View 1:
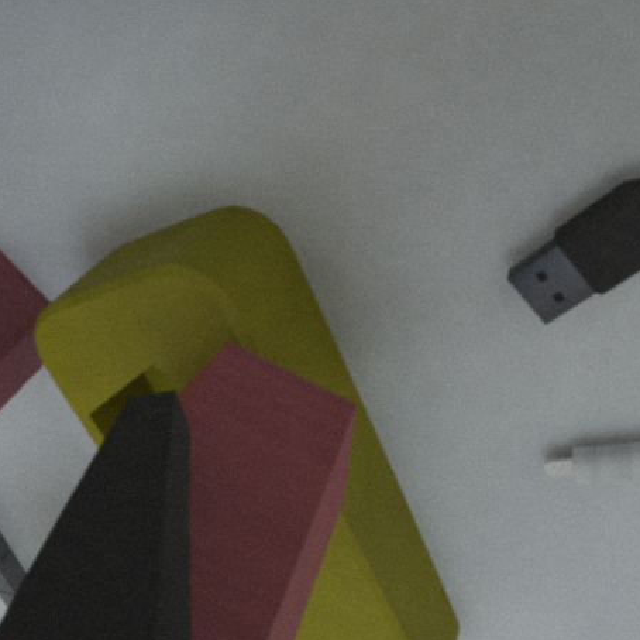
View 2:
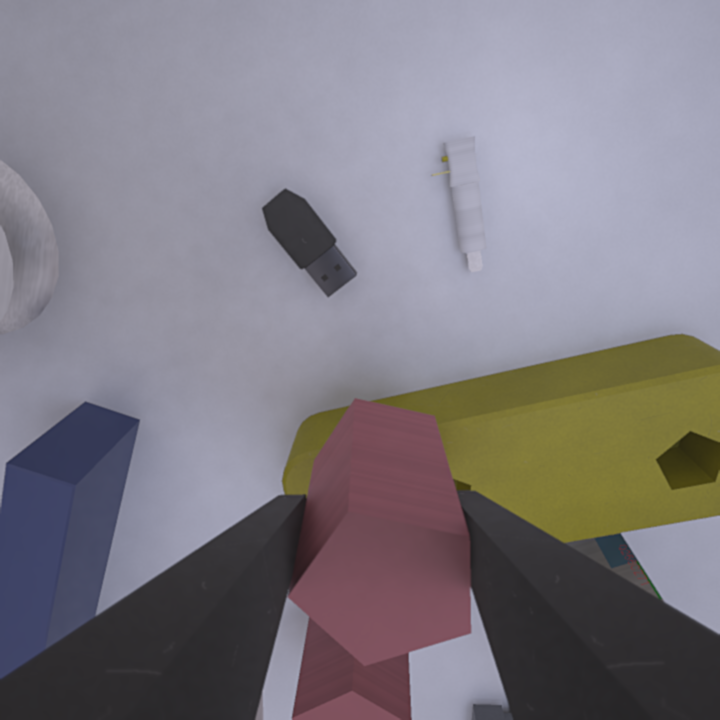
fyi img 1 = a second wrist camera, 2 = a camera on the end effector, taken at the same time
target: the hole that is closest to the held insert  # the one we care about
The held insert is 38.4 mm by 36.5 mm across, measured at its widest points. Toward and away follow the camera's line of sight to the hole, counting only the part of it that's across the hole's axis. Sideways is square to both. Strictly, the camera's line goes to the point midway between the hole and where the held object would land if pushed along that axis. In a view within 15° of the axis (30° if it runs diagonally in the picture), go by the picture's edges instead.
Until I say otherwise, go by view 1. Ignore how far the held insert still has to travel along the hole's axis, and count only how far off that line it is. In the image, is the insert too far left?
No
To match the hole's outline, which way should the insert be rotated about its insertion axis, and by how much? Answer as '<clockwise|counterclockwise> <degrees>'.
clockwise 8
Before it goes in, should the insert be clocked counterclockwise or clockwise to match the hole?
clockwise
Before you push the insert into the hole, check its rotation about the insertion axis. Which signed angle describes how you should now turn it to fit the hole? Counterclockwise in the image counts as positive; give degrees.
-8°
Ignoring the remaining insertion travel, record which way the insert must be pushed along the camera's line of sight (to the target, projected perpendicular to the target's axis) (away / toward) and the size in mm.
Away, 22.5 mm
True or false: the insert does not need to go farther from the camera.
False
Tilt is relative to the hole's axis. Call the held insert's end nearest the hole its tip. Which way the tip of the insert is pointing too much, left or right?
It points too much to the left.
